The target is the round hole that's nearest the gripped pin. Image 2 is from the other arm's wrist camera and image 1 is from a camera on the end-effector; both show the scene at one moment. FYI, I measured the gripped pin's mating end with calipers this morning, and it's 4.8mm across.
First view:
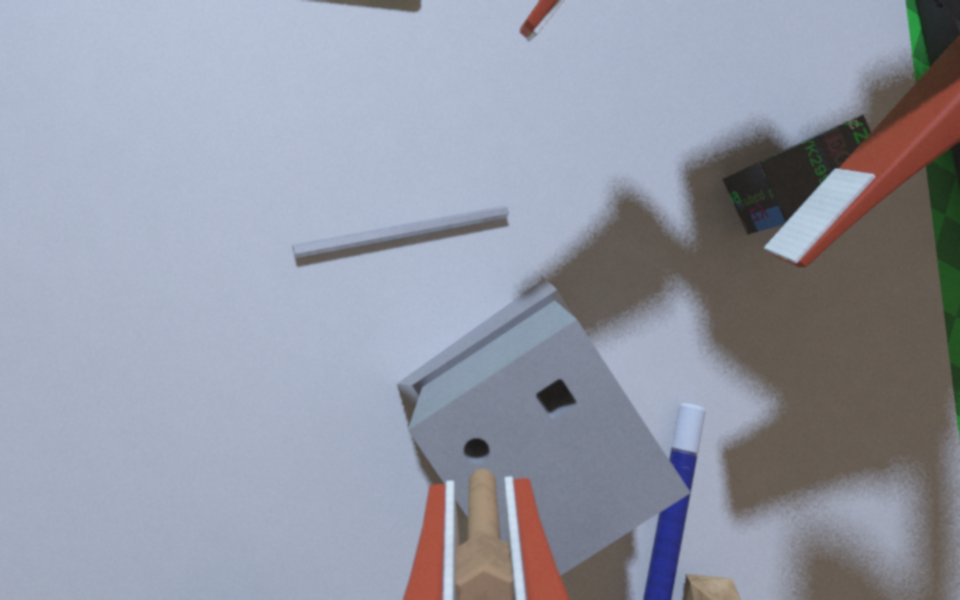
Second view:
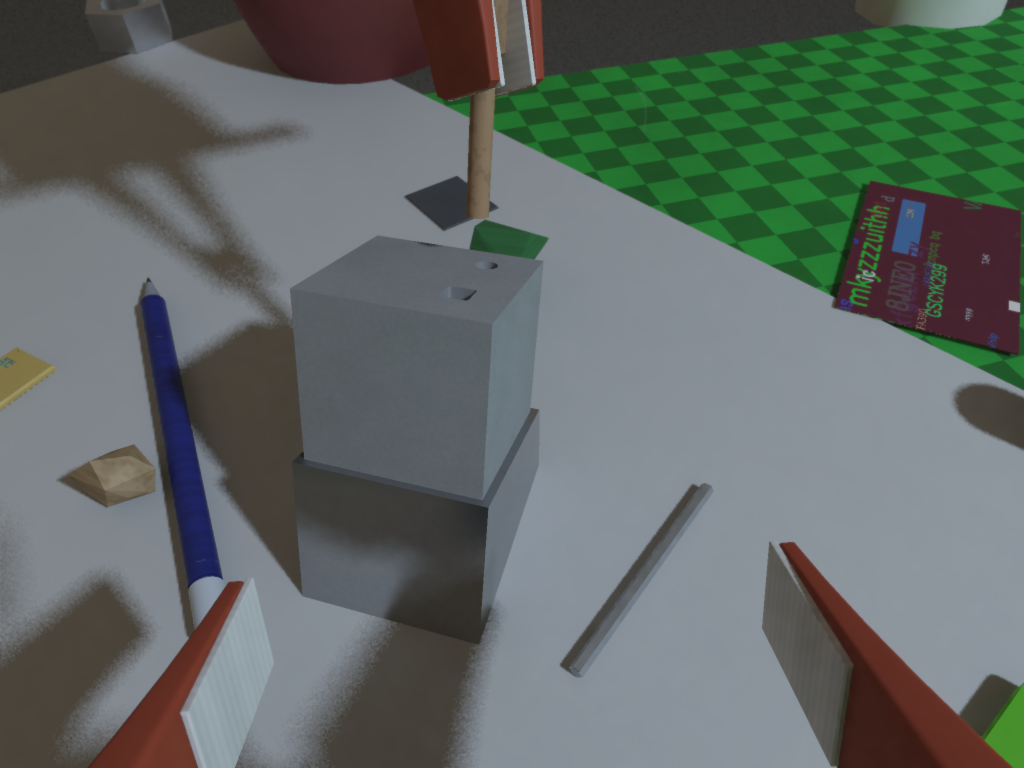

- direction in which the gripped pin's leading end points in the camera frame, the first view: [-0.01, -0.09, 1.00]
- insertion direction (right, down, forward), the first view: [-0.01, -0.09, 1.00]
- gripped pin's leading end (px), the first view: [482, 482]
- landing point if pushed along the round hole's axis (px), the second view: [475, 262]
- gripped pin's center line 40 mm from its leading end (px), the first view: [485, 590]
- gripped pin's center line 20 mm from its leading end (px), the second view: [481, 115]
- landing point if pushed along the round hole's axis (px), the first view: [481, 464]
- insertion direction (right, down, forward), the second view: [-0.07, 0.88, 0.47]
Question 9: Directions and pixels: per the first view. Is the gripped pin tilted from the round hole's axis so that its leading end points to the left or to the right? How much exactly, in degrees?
0.0 degrees
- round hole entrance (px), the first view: [476, 450]
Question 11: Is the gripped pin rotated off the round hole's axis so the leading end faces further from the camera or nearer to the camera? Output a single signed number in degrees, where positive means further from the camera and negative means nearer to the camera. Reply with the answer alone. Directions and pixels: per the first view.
0.0
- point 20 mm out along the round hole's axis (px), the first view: [476, 486]
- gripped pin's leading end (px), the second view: [477, 215]
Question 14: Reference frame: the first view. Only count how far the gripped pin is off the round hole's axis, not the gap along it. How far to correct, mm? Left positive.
1 mm
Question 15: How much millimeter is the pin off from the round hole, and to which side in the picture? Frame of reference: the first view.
1 mm to the right
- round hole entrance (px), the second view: [486, 265]
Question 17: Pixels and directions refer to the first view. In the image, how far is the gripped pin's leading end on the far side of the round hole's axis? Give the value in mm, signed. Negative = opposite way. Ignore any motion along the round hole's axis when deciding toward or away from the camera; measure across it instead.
3
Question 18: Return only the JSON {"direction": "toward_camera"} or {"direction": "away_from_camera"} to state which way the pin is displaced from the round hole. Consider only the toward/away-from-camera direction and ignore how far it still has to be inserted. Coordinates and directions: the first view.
{"direction": "away_from_camera"}
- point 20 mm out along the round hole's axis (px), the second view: [491, 171]
